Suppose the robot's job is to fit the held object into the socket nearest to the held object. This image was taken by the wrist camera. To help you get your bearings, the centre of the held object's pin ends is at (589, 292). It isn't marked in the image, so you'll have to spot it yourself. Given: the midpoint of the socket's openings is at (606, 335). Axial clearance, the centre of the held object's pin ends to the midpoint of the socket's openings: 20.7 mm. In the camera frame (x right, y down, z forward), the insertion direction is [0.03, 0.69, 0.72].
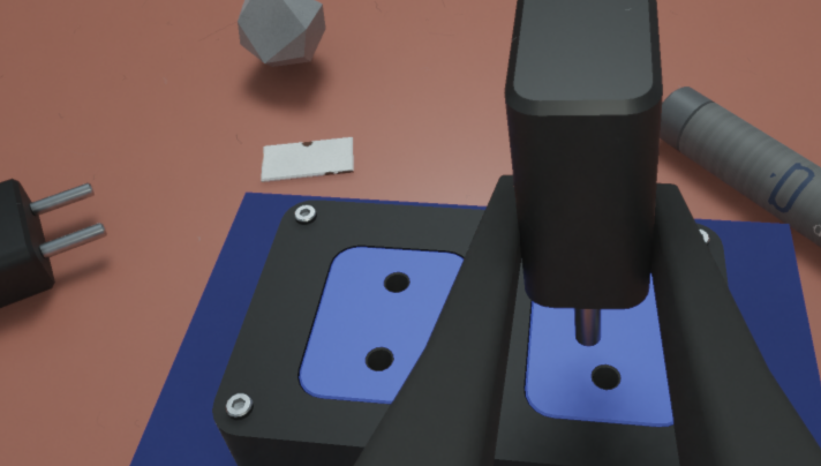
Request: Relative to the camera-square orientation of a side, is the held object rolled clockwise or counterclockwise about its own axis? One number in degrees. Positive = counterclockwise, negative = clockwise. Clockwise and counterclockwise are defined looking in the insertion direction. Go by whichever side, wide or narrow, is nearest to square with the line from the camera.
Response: -2

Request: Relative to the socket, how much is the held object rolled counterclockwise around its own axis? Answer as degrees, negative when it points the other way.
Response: 0

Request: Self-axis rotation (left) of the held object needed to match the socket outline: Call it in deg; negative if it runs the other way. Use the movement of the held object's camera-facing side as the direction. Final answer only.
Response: 0

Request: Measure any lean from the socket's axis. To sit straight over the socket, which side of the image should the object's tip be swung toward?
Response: Left

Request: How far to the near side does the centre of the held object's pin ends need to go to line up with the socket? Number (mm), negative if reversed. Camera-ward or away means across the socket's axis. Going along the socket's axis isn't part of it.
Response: -6.1

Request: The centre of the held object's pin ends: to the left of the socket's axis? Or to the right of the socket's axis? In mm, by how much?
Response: left, 4.1 mm

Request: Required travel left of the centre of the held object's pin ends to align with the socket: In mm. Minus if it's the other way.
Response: -4.1
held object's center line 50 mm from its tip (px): (585, 57)
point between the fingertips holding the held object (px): (586, 199)
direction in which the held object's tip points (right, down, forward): [0.11, 0.70, 0.71]
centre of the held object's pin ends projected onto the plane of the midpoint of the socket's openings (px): (582, 358)
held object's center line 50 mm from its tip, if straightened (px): (614, 57)
